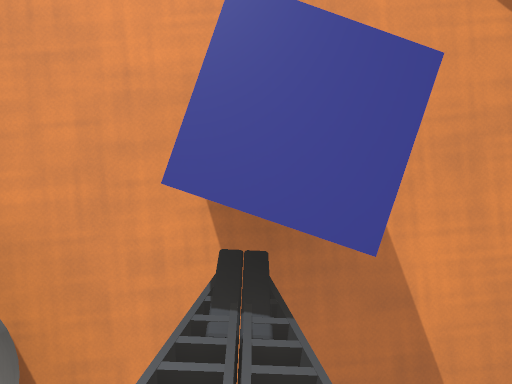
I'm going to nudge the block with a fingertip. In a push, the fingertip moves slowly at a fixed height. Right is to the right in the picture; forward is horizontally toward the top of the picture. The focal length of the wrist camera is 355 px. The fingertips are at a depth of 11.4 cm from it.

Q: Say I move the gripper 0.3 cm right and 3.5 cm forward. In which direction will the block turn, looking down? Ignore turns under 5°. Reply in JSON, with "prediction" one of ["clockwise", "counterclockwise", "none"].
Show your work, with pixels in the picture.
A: The push goes from (242, 274) to (253, 166).
In the picture, it goes mostly up.
The center of mass is at (285, 142).
The push's line passes left of the center of mass.
Pushing up, left of the center of mass, turns it clockwise.
Answer: {"prediction": "clockwise"}

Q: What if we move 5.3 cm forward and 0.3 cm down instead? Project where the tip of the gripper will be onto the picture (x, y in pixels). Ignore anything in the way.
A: (242, 112)

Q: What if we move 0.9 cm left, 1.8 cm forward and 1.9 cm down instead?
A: (218, 215)
